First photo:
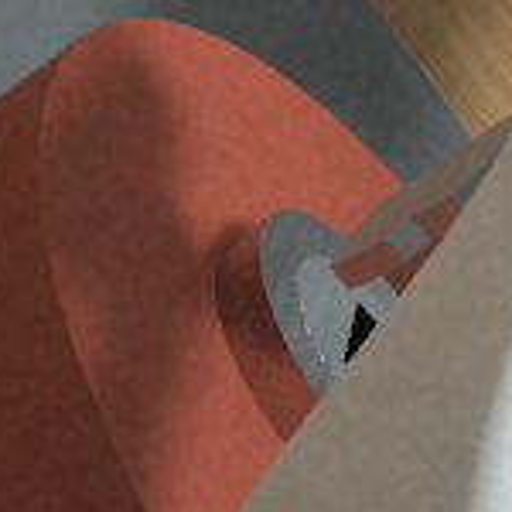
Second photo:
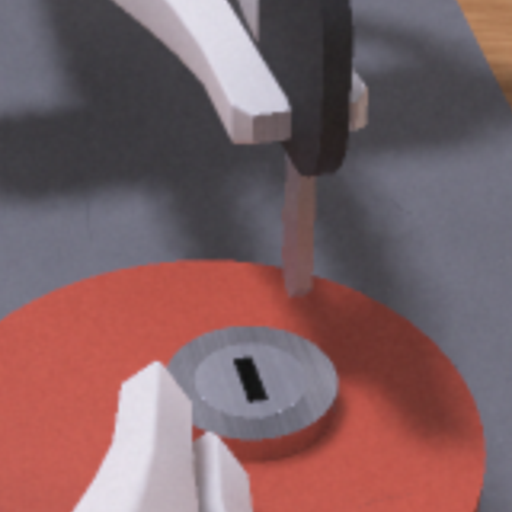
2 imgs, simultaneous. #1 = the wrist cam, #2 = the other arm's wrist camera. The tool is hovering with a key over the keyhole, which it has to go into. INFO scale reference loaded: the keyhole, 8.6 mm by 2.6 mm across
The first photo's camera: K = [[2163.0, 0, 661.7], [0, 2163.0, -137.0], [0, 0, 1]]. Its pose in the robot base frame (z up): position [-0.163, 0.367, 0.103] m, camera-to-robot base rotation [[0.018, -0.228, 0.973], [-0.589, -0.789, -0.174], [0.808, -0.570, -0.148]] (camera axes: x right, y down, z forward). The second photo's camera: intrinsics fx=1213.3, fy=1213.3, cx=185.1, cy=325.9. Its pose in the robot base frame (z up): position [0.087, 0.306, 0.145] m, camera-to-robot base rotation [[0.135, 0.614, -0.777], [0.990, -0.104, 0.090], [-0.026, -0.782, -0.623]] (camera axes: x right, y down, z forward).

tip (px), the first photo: (342, 269)
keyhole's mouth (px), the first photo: (361, 343)
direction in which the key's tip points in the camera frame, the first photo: [-0.81, 0.56, 0.18]
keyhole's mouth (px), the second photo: (250, 379)
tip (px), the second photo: (295, 291)
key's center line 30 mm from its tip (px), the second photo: (299, 75)
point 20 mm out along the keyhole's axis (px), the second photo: (251, 248)
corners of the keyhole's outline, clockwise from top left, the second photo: (232, 359), (251, 356), (268, 400), (248, 403)
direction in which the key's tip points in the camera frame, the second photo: [0.04, 0.80, 0.59]
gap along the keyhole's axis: 0.60 cm
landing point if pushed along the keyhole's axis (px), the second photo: (293, 327)
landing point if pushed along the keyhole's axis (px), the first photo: (268, 320)

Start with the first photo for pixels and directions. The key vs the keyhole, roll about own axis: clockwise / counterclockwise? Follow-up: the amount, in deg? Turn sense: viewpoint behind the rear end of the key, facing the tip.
0 degrees

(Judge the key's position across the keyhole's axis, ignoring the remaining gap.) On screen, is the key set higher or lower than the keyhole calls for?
higher

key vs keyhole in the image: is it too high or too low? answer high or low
high

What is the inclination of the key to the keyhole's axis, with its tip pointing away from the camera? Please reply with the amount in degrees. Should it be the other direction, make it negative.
2

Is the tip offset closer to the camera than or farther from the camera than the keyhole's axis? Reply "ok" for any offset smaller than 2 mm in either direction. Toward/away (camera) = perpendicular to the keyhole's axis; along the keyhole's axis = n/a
closer

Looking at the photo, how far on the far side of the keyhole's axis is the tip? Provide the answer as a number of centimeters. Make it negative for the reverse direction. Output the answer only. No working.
-1.10
